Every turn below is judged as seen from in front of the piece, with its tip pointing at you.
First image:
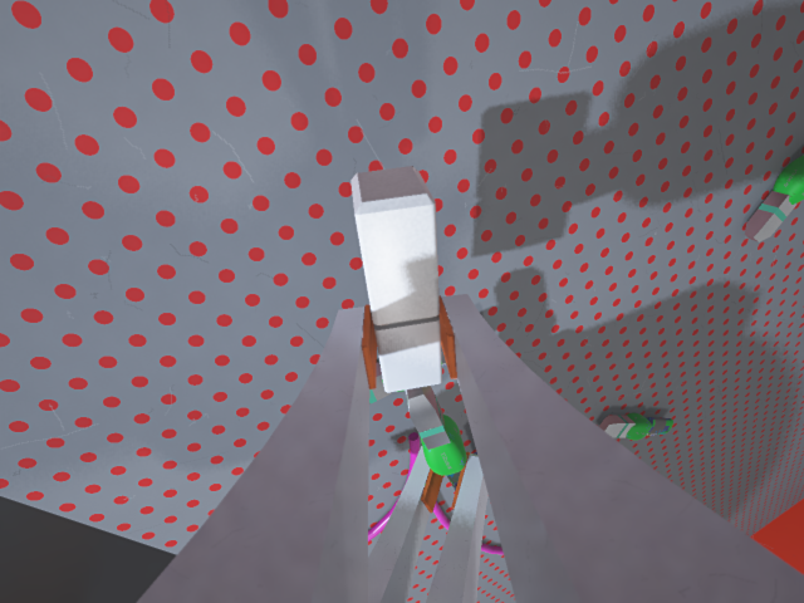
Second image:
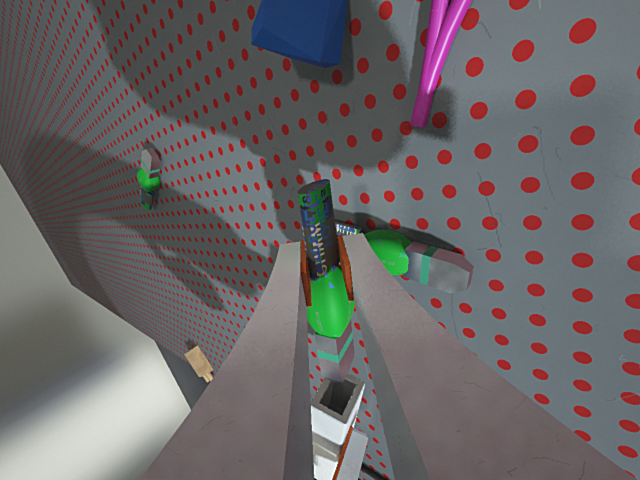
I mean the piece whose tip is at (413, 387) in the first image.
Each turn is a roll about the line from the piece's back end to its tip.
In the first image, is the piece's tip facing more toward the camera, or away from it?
toward
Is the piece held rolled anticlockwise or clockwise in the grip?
anticlockwise
